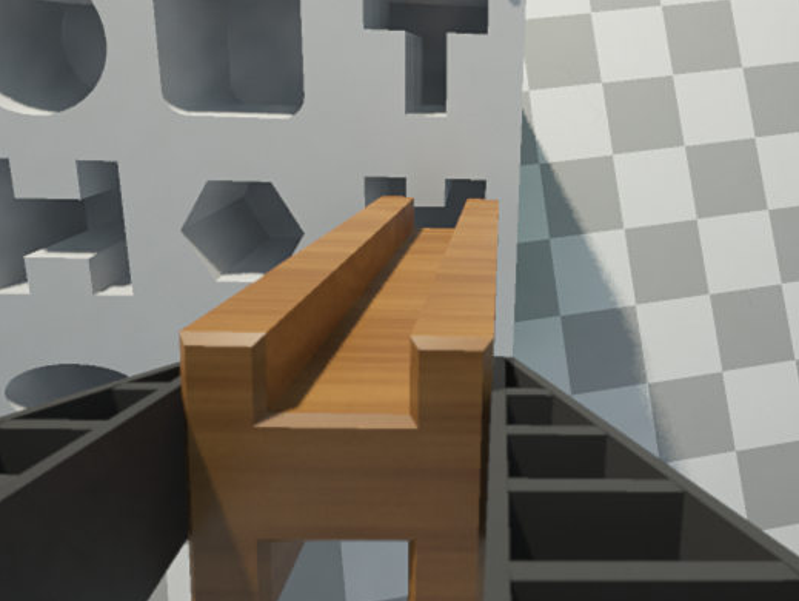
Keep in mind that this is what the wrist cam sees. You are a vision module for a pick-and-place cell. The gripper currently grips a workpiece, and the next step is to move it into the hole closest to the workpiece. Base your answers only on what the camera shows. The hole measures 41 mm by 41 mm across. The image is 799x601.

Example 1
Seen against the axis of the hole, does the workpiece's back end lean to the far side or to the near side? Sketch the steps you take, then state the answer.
Leading end at (440, 253)
50 mm back along its center line: (418, 301)
If it were straight, that would be at (424, 319)
The difference has a component of 15.1 px to the near side
At about 3.89 px/mm, that's 15.1 / 3.89 = 3.9 mm
Its back end leans asin(3.9 / 50) = 4° that way, so its leading end points to the far side
So: Near side
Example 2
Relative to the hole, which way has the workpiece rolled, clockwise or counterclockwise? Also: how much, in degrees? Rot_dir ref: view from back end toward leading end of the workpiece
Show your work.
Across its leading end, its midline runs from (386, 252) to (493, 255)
Matched to the hole, that would run from (386, 252) to (493, 255)
So it's rolled about 0°
So: 0 degrees
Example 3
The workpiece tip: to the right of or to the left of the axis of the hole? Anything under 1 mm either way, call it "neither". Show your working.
Leading end at (440, 253), hole at (425, 236)
Gap along the axis ≈ 13.9 mm
Pushed straight in, it lands at (443, 241)
Its miss has a component of 18.9 px right
Scale that way ≈ 2.91 px/mm
Offset = 18.9 / 2.91 = 6.5 mm
So: Right
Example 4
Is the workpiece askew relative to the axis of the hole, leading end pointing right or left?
Right
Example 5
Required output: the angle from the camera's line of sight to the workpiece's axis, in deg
14 degrees
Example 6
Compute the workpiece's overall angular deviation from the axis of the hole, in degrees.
5 degrees
